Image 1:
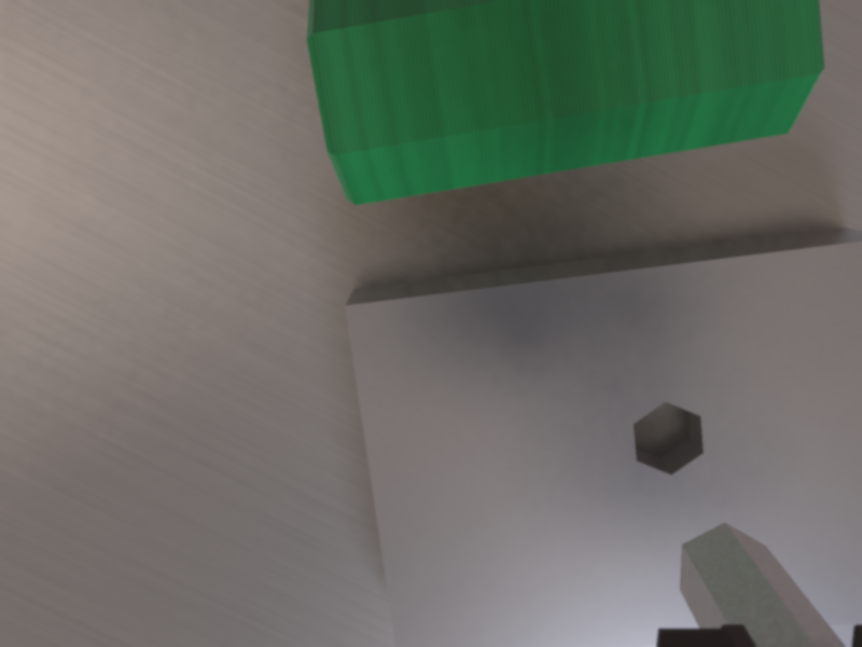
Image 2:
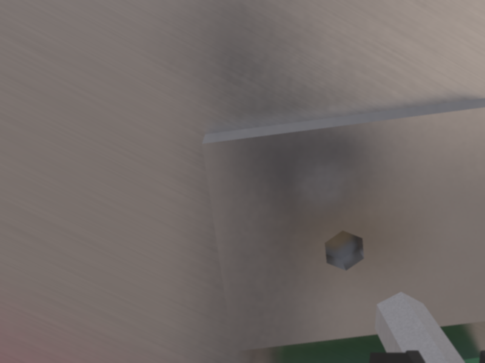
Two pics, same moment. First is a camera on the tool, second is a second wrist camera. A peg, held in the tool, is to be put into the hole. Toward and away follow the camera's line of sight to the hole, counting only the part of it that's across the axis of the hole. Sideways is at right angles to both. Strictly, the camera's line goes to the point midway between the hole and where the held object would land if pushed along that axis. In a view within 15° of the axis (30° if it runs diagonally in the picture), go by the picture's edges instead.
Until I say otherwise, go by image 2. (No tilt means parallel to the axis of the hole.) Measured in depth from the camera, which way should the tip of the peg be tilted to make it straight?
Away from the camera

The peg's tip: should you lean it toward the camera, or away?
away

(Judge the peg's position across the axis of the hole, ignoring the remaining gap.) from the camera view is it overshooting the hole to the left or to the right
to the right

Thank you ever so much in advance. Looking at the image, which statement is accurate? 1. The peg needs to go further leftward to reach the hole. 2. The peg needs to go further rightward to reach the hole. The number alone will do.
1

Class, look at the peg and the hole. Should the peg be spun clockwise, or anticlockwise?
anticlockwise

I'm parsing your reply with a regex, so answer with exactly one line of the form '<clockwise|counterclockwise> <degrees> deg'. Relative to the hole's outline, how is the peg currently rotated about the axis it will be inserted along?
clockwise 7 deg
